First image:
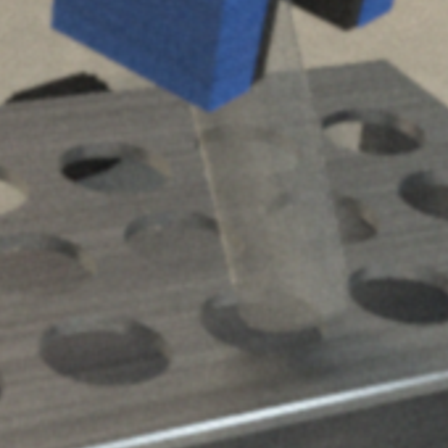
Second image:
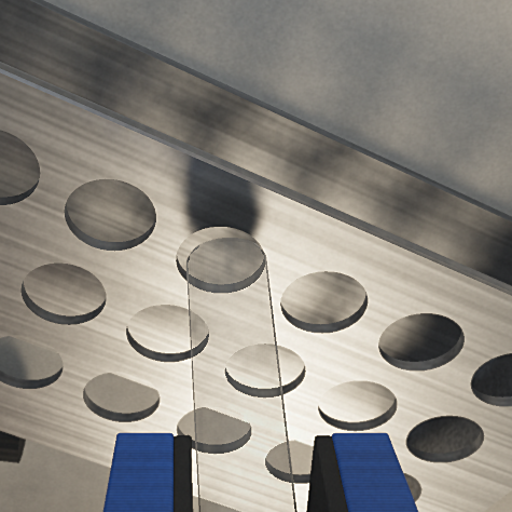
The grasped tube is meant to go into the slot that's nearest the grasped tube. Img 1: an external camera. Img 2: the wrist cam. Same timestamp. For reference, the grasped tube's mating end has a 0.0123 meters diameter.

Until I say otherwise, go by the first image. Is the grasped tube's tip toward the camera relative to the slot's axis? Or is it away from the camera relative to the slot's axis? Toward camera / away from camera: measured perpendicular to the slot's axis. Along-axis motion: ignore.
Toward
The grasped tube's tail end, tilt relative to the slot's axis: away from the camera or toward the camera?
Away
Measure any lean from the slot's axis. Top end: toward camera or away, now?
away
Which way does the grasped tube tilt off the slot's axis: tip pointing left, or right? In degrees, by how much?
Right, 19°
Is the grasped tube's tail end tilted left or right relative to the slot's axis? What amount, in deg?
Left, 19°
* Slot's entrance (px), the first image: (262, 320)
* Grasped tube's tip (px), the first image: (296, 309)
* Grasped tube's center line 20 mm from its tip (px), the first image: (258, 138)
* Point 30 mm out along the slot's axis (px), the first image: (295, 72)
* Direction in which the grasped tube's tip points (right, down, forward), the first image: [0.20, 0.87, 0.45]
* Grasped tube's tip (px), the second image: (225, 255)
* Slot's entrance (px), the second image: (220, 261)
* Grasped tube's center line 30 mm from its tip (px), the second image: (243, 461)
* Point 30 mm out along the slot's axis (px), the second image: (220, 422)
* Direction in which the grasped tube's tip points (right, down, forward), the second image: [-0.04, -0.79, 0.61]
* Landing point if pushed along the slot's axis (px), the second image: (225, 239)
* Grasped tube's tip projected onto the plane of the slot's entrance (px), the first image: (292, 337)
